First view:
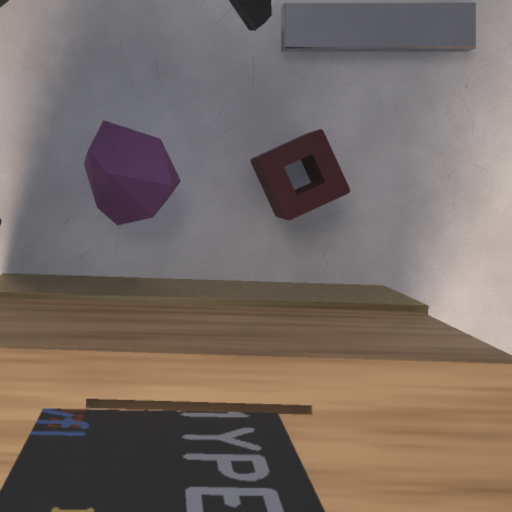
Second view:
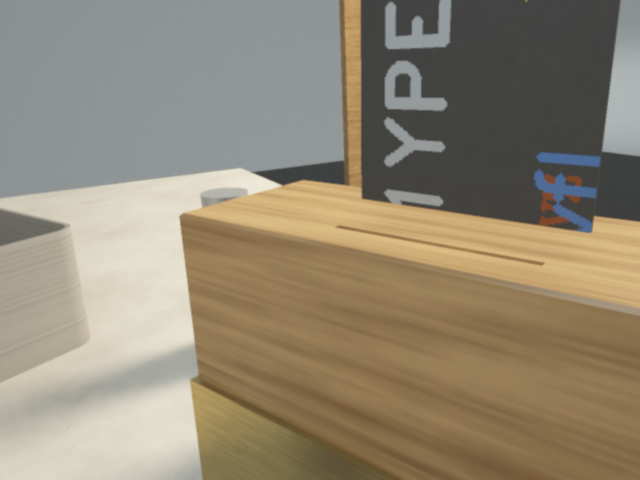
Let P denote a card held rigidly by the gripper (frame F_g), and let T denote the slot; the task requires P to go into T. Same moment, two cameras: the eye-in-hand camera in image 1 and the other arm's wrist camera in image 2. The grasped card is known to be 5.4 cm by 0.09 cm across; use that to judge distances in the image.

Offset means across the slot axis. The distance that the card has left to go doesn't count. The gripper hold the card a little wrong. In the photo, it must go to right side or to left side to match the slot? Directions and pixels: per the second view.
Left side

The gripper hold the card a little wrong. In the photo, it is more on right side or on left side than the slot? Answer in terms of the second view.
Right side

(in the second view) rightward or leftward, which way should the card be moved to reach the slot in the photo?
leftward

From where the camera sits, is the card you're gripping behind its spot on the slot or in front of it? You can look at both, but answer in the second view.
In front
